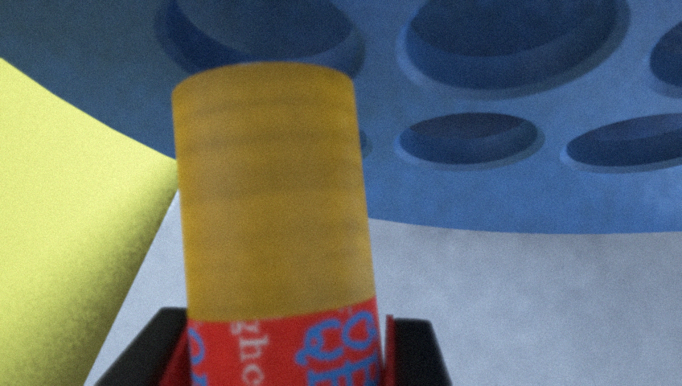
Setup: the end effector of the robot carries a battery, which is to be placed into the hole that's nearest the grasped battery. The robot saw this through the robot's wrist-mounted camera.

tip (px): [265, 93]
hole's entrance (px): [262, 50]
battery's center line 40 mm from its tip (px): [290, 371]
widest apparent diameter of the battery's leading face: 181 px
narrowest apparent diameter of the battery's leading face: 56 px
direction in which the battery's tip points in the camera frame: [-0.10, -0.99, 0.09]
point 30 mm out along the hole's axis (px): [238, 261]
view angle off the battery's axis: 72 deg
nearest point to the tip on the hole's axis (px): [259, 78]
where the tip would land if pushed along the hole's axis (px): [268, 66]
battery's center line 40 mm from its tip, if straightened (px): [232, 385]

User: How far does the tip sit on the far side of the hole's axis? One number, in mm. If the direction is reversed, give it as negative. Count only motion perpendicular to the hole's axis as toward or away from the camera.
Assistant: 4.0

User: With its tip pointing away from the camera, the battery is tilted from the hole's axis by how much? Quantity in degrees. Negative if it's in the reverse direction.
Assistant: -10

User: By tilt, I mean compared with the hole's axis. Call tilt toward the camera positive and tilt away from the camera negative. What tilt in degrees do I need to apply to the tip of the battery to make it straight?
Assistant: -10°

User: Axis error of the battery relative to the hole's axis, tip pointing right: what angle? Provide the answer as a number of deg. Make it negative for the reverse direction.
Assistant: -11

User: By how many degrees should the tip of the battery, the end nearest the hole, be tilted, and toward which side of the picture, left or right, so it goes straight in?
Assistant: 11° to the right
